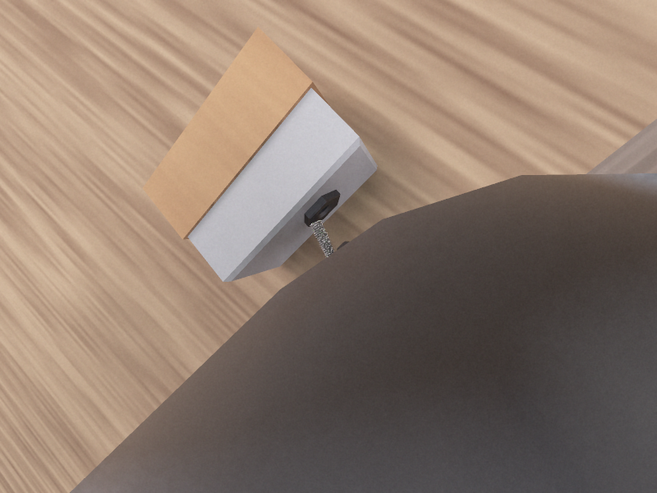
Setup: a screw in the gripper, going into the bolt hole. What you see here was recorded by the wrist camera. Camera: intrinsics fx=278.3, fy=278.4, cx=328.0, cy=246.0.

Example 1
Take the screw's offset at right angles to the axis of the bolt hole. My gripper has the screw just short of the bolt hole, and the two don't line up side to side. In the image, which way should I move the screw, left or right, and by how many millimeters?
Right, 4.4 mm
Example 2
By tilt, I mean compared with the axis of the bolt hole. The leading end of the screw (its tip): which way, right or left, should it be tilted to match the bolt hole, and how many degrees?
Left, 17°
